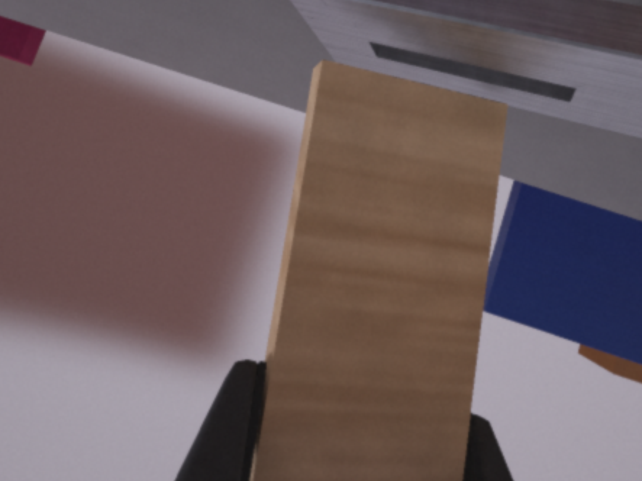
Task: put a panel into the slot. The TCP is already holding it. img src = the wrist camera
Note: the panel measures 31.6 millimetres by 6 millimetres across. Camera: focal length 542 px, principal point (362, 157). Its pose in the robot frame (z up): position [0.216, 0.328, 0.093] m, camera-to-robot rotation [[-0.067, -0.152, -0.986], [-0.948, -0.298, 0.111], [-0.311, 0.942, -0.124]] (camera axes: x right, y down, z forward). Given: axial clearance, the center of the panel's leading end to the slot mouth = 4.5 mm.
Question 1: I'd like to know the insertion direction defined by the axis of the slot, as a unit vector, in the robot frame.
[0.00, 0.00, -1.00]

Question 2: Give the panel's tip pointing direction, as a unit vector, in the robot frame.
[0.02, 0.16, -0.99]

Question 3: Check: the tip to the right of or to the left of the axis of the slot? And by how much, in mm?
Left, 7.6 mm

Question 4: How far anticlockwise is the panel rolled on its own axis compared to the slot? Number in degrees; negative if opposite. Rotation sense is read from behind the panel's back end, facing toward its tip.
-32.0

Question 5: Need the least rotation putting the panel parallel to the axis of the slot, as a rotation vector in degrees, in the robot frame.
[-9, 1, 0]

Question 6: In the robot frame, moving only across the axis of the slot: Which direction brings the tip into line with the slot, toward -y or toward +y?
-y

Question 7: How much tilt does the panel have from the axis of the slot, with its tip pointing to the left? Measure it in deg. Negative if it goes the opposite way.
9.5

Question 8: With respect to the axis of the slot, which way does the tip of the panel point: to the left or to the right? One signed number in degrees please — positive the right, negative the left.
-9.5

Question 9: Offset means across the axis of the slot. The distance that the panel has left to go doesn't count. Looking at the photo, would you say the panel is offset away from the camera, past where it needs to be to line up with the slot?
Yes

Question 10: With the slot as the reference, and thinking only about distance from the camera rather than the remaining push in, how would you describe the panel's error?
Further from the camera than the target

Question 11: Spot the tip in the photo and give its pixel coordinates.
(412, 86)

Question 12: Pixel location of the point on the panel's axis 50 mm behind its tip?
(366, 409)

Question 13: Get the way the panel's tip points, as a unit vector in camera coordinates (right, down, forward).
[0.15, -0.98, 0.12]

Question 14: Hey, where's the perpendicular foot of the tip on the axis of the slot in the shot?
(459, 97)

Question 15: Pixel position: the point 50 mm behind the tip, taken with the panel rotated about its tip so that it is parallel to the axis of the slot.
(312, 397)

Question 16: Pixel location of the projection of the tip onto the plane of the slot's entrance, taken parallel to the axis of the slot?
(421, 60)

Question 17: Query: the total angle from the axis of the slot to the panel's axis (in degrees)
9.5°
